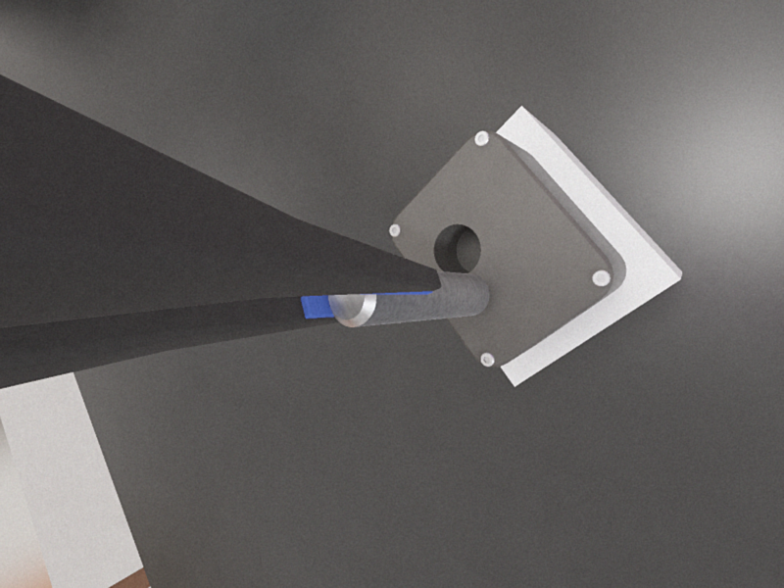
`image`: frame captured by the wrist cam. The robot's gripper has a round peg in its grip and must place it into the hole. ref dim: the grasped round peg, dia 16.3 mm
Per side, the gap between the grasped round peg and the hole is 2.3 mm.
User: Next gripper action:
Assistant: Swing the round peg's rear end 5 deg toward the bottom of the picture, pivoting on its tip. Shift the round peg 18.3 mm toward the top of the picture and 5.7 mm away from the viewer. Then slide it straight in.
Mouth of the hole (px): (456,250)
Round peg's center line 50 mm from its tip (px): (399,295)
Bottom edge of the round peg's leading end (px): (473,310)
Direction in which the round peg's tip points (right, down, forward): [0.58, 0.00, 0.82]
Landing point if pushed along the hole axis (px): (474,294)
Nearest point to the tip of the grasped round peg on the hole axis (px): (454,250)
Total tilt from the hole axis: 5 deg
